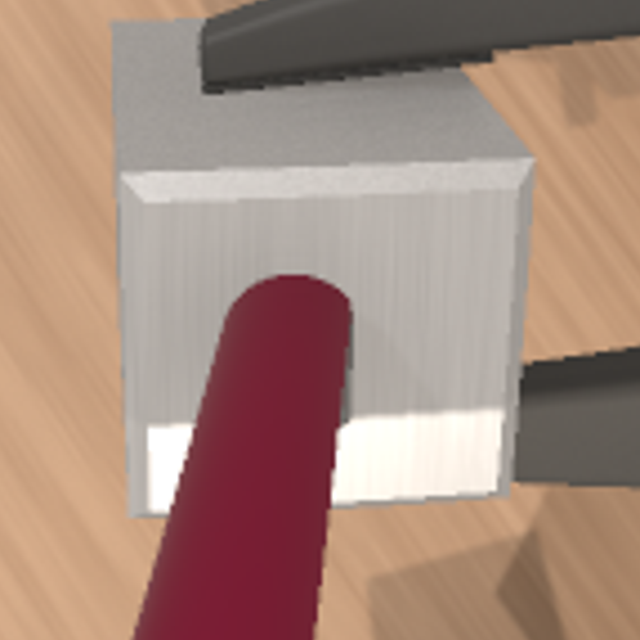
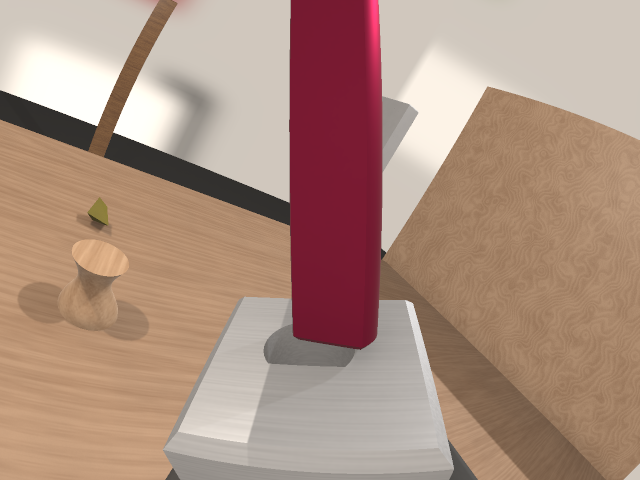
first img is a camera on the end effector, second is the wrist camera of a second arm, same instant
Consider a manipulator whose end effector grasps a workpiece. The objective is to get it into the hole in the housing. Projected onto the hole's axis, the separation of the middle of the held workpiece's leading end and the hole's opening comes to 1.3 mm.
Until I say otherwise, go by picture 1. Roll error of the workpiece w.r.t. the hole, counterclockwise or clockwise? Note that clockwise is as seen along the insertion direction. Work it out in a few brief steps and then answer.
Across its tip, its midline runs from (249, 323) to (339, 351)
Matched to the hole, that would run from (247, 335) to (342, 339)
So it's rolled about 17° clockwise
Final answer: clockwise
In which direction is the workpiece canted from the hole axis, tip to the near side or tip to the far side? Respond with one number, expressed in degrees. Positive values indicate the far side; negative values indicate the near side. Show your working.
Tip at (295, 337)
30 mm back along its center line: (265, 498)
If it were straight, that would be at (341, 499)
The difference has a component of 18.1 px to the near side
At about 10.68 px/mm, that's 18.1 / 10.68 = 1.7 mm
Its rear end leans asin(1.7 / 30) = 3° that way, so its tip points to the far side
Final answer: 3
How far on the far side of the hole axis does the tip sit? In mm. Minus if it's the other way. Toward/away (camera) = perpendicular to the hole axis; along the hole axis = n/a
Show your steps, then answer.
Picture 1: tip at (295, 337), hole at (305, 369)
Picture 2: tip at (334, 336), hole at (309, 347)
Let g be the gap along the axis, d the offset away from picture 1's camera, and s the offset to the right in picture 1
s ≈ -0.1 mm
In picture 1 it looks -3.3 mm out along the axis: 0.46 g + 0.89 d = -3.3
In picture 2 it looks 1.5 mm out along the axis: 0.77 g - 0.08 d - 0.63 s = 1.5
Solving: g = 1.4 mm, d = -4.4 mm
Final answer: -4.4
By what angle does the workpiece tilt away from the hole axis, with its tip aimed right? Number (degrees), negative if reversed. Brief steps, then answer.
Tip at (295, 337)
30 mm back along its center line: (265, 498)
If it were straight, that would be at (341, 499)
The difference has a component of 72.4 px left
At about 12.72 px/mm, that's 72.4 / 12.72 = 5.7 mm
Its rear end leans asin(5.7 / 30) = 11° that way, so its tip points right
Final answer: 11
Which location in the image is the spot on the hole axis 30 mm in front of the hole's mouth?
(352, 534)
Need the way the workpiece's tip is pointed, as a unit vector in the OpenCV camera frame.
[0.15, -0.26, 0.95]
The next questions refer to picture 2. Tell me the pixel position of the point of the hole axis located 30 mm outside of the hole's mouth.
(301, 163)
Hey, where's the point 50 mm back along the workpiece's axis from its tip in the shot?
(334, 28)
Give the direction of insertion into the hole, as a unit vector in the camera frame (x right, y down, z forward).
[0.02, 0.93, 0.37]
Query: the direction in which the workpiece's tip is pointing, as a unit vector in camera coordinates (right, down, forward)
[0.00, 0.98, 0.18]
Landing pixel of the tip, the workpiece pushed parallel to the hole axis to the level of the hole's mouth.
(334, 343)
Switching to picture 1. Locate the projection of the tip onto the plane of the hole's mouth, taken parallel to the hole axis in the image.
(293, 331)
